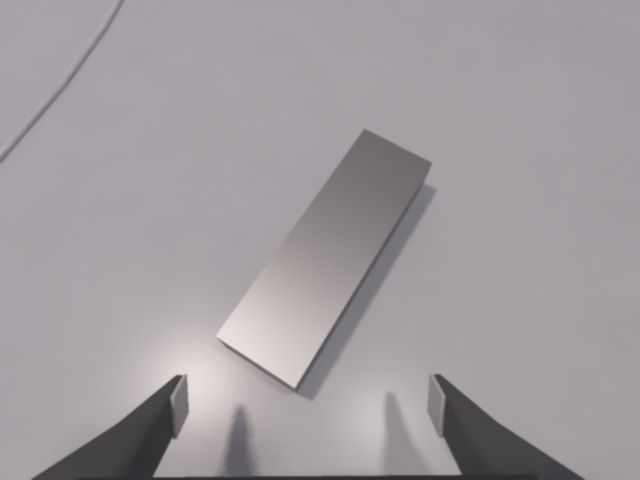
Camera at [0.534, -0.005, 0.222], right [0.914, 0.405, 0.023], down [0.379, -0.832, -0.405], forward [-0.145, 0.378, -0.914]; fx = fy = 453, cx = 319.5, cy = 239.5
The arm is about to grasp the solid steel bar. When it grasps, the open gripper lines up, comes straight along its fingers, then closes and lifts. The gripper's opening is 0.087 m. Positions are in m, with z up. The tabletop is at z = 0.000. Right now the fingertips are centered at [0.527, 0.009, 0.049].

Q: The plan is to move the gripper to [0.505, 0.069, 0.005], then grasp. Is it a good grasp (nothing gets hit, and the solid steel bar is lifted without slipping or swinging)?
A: No.
